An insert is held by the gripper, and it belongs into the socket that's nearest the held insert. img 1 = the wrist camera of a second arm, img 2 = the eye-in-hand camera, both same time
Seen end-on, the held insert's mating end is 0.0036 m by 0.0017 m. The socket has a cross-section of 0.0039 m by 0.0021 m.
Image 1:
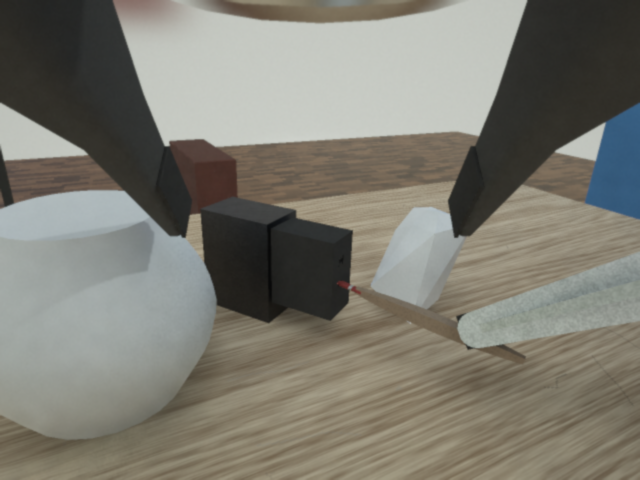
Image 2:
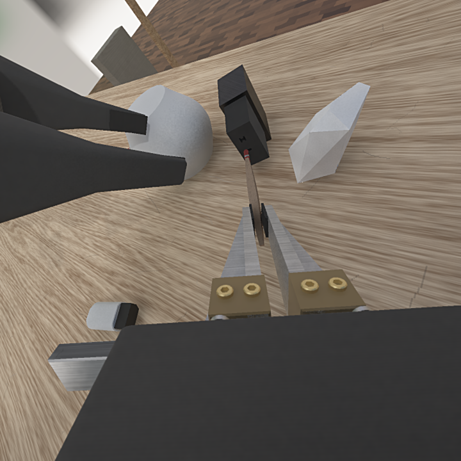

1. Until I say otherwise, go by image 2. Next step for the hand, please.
Swing the insert's back end 7° towards the camera, pivoting on its tip. Twist it 6° counterclockwise, as seen from its back end. Move the insert 2.6 mm right and 0.8 mm away from the camera. Then slide it straight in.

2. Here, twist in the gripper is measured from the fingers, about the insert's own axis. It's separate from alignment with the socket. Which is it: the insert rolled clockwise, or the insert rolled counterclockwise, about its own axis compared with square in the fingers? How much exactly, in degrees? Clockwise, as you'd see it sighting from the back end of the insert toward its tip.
Can't tell exactly from this view: probably between 12° clockwise and 37° counterclockwise. A closer look or another angle would help.
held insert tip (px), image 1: (338, 282)
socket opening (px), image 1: (339, 283)
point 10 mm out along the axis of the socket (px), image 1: (360, 289)
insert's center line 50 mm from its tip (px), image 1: (450, 329)
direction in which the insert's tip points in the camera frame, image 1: [-0.85, -0.33, 0.41]
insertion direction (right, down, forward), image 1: [-0.87, -0.21, 0.44]
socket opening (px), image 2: (249, 149)
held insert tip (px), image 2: (245, 149)
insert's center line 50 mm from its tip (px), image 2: (255, 206)
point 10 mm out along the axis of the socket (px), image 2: (250, 158)
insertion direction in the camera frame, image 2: [-0.06, -0.85, 0.53]
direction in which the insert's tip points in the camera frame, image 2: [-0.10, -0.90, 0.42]
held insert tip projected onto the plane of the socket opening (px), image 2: (245, 149)
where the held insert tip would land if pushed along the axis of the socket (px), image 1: (337, 282)

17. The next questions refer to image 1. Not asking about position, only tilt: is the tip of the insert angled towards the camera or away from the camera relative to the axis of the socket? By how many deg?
towards, 2°
